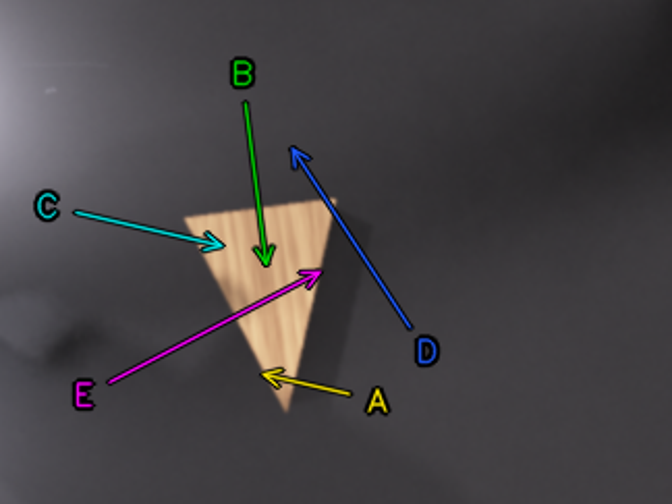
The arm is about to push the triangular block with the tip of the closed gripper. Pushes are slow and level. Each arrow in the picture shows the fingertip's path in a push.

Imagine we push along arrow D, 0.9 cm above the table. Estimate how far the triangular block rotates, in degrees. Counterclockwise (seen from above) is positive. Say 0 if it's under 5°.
35
